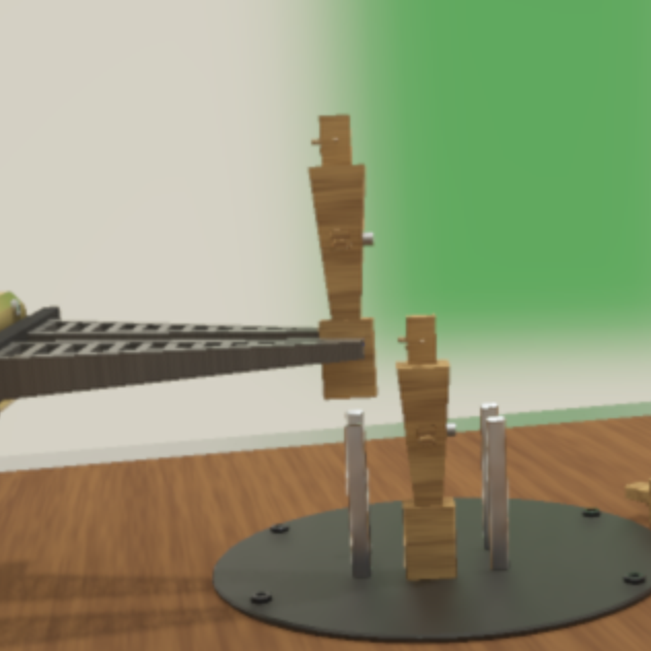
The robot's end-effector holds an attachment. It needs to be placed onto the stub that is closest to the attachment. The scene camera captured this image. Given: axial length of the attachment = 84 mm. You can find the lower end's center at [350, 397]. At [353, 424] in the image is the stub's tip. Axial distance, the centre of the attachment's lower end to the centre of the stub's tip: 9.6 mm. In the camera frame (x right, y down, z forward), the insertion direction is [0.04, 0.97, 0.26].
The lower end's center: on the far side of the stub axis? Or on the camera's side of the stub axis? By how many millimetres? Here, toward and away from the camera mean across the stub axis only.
Unclear from this view: somewhere between 14.0 mm to the camera's side and 1.0 mm to the far side. A closer look or another angle would help.

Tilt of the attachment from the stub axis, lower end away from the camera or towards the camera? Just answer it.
Towards

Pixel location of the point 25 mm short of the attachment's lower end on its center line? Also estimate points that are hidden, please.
[346, 315]

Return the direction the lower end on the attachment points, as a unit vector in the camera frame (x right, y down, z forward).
[0.05, 0.98, 0.19]

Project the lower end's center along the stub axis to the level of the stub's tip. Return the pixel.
[352, 427]

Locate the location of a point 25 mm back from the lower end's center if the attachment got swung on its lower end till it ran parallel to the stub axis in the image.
[346, 316]
